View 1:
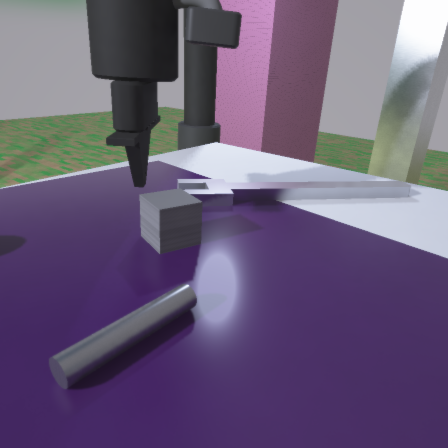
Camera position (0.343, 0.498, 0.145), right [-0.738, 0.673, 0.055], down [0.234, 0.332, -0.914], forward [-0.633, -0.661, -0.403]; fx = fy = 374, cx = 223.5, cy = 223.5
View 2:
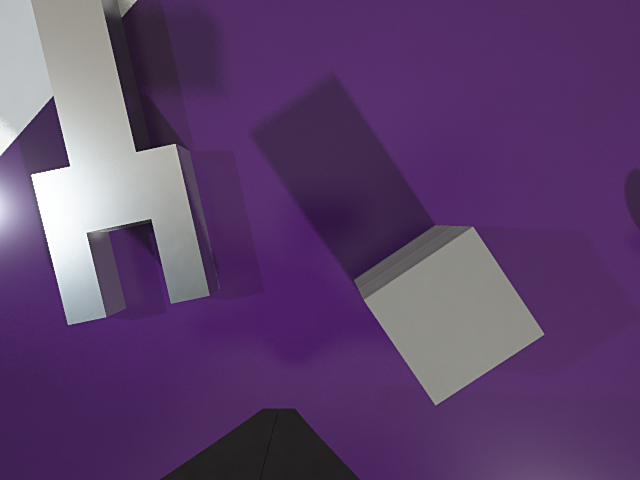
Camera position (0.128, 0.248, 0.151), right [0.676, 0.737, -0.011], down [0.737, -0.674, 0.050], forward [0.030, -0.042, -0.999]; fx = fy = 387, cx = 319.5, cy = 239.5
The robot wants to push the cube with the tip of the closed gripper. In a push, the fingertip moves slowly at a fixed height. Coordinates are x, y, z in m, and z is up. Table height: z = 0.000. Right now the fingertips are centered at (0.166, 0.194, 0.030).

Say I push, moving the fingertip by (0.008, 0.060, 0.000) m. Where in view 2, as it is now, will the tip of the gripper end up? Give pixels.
(434, 316)

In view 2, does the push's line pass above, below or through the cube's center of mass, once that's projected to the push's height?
Through it

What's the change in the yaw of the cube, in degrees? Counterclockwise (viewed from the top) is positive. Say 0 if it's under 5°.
0

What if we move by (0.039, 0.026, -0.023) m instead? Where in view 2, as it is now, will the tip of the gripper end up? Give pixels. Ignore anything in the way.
(406, 420)

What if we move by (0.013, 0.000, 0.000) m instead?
(305, 449)

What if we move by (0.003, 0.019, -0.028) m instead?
(328, 356)

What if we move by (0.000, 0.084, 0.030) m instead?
(525, 253)
